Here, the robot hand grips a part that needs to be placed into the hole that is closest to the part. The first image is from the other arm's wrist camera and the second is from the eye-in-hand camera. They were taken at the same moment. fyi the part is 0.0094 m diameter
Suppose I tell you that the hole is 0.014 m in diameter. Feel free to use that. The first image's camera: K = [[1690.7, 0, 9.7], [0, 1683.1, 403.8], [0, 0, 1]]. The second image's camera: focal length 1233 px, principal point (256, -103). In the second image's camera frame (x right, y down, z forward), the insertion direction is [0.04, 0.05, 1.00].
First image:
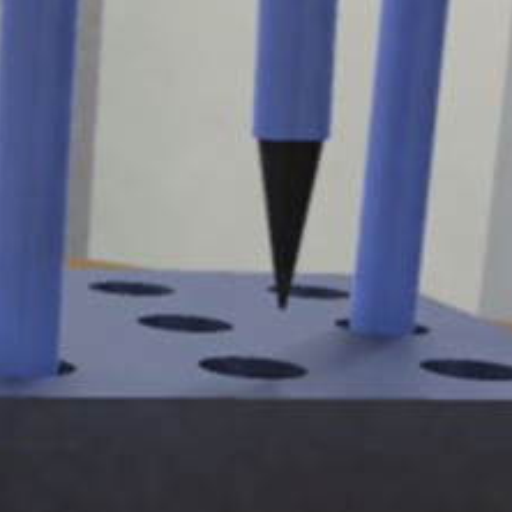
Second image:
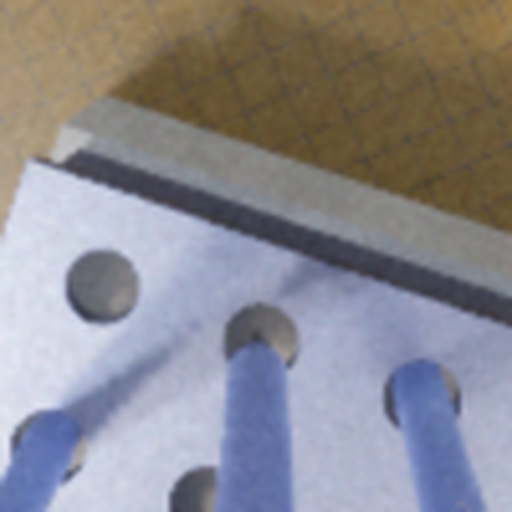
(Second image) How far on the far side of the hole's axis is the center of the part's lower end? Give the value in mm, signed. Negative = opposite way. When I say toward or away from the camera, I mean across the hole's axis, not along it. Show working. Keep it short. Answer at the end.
The second image: leading end at (257, 331), hole at (260, 342)
The first image: leading end at (282, 308), hole at (252, 367)
Let g be the gap along the axis, d the offset away from the second image's camera, and s the offset to the right in the second image
s ≈ -0.8 mm
In the second image it looks -1.7 mm out along the axis: 0.29 g + 0.96 d + 0.01 s = -1.7
In the first image it looks 7.5 mm out along the axis: 0.98 g + 0.17 d - 0.1 s = 7.5
Solving: g = 8.3 mm, d = -4.3 mm
Answer: -4.3
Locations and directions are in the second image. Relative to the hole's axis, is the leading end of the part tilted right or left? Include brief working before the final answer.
Leading end at (257, 331)
50 mm back along its center line: (256, 454)
If it were straight, that would be at (244, 447)
The difference has a component of 12.8 px right
At about 7.67 px/mm, that's 12.8 / 7.67 = 1.7 mm
Its rear end leans asin(1.7 / 50) = 2° that way, so its leading end points left
Answer: left
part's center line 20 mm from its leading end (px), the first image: (290, 145)
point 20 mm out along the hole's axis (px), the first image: (266, 210)
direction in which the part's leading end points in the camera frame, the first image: [-0.01, 0.97, 0.23]
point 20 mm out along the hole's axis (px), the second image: (256, 381)
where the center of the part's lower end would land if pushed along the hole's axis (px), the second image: (259, 317)
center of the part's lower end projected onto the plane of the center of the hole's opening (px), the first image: (276, 374)
